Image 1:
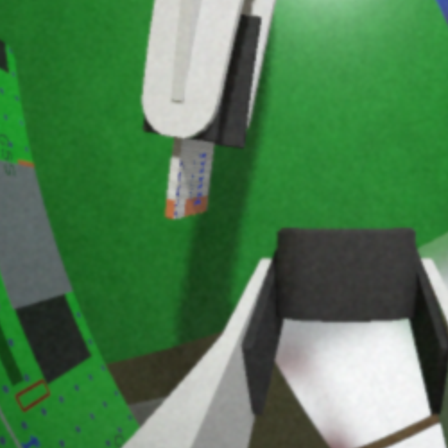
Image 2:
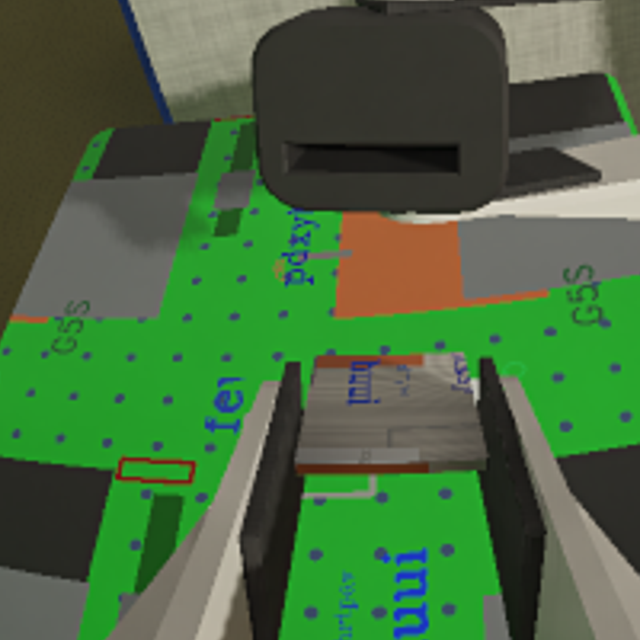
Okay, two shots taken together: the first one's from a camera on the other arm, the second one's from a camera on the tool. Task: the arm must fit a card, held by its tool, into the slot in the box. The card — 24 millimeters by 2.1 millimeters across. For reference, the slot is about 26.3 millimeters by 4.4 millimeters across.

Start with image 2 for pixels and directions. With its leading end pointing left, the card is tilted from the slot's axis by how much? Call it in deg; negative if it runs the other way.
6
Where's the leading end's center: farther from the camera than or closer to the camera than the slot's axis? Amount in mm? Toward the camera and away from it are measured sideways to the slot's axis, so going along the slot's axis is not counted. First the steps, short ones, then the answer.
Image 2: leading end at (389, 360), slot at (370, 159)
Image 1: leading end at (187, 214), slot at (321, 229)
Let g be the gap along the axis, d the offset away from image 2's camera, and s the offset to the right in image 2
s ≈ 13.5 mm
In image 2 it looks 27.6 mm out along the axis: 0.33 g + 0.93 d - 0.16 s = 27.6
In image 1 it looks 1.9 mm out along the axis: 1.0 g + 0.01 s = 1.9
Solving: g = 1.8 mm, d = 31.4 mm
So: 31.4 mm farther
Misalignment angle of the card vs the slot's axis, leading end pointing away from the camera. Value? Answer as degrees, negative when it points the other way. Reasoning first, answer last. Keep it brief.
Leading end at (389, 360)
30 mm back along its center line: (391, 460)
If it were straight, that would be at (356, 475)
The difference has a component of 22.9 px closer to the camera
At about 5.69 px/mm, that's 22.9 / 5.69 = 4.0 mm
Its tail end leans asin(4.0 / 30) = 8° that way, so its leading end points farther from the camera
So: 8
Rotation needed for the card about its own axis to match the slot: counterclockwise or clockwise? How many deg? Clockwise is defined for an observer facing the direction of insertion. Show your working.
Across its leading end, its midline runs from (315, 360) to (463, 357)
Matched to the slot, that would run from (315, 361) to (463, 356)
So it's rolled about 0°
So: 0°
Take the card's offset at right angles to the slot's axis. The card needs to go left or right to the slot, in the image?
Left
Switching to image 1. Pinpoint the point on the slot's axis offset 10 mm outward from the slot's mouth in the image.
(321, 190)
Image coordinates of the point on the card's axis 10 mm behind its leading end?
(191, 176)
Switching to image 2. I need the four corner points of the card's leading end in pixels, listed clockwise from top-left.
(314, 355), (463, 351), (463, 362), (315, 366)
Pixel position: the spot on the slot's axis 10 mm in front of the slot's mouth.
(358, 180)
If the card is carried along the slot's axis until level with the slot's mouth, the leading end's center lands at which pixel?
(391, 354)
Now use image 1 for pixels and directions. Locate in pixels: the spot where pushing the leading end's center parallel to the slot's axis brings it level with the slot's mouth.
(187, 221)
